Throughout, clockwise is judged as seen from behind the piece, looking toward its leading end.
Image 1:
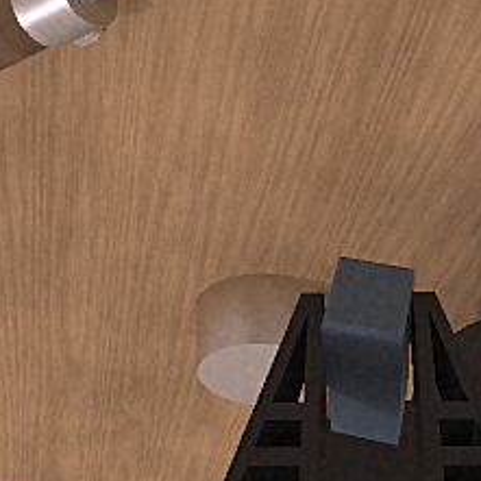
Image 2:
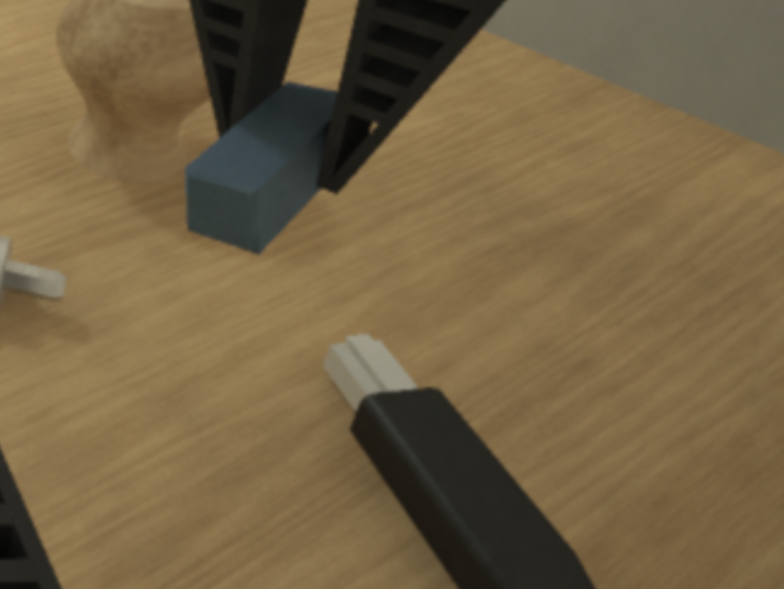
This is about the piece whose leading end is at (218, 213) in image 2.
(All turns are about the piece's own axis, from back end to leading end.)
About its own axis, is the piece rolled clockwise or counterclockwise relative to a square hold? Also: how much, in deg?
Clockwise, 12°
